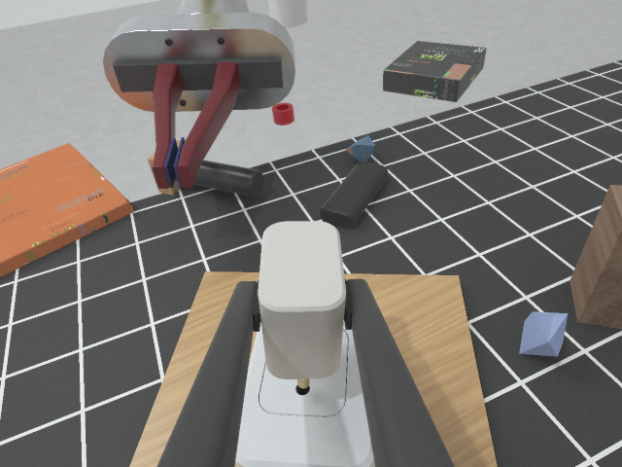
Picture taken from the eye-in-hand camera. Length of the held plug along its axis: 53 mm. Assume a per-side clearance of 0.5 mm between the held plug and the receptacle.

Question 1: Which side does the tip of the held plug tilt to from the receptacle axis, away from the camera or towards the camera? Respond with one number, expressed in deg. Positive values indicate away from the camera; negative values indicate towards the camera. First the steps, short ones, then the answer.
Tip at (303, 360)
50 mm back along its center line: (301, 265)
If it were straight, that would be at (287, 265)
The difference has a component of 2.5 px towards the camera
At about 2.32 px/mm, that's 2.5 / 2.32 = 1.1 mm
Its rear end leans asin(1.1 / 50) = 1° that way, so its tip points away from the camera
Answer: 1
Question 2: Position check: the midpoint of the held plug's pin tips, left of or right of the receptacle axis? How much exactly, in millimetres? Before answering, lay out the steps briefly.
Tip at (303, 360), receptacle at (305, 366)
Gap along the axis ≈ 5.2 mm
Pushed straight in, it lands at (304, 368)
Its miss has a component of 1.5 px left
Scale that way ≈ 2.62 px/mm
Offset = 1.5 / 2.62 = 0.6 mm
Answer: Left, 0.6 mm
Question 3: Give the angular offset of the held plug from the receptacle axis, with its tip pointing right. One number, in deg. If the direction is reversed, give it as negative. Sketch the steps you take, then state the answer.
Tip at (303, 360)
50 mm back along its center line: (301, 265)
If it were straight, that would be at (287, 265)
The difference has a component of 13.6 px right
At about 3.32 px/mm, that's 13.6 / 3.32 = 4.1 mm
Its rear end leans asin(4.1 / 50) = 5° that way, so its tip points left
Answer: -5
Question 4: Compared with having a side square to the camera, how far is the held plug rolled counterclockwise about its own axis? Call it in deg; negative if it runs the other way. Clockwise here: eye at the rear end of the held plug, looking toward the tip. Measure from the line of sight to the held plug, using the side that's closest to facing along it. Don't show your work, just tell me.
0
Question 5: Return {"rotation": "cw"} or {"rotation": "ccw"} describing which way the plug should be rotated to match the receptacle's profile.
{"rotation": "cw"}
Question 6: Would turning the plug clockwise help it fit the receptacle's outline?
Yes.
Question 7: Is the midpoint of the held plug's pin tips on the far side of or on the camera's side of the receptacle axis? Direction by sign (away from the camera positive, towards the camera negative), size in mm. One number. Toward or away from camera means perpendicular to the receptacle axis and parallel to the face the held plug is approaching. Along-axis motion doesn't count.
-0.9
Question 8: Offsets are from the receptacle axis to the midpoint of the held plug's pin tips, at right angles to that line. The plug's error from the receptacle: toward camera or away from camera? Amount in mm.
Toward camera, 0.9 mm.
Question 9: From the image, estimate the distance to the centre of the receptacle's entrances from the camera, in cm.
17.9 cm
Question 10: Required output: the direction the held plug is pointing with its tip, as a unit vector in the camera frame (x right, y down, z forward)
[0.00, 0.75, 0.66]
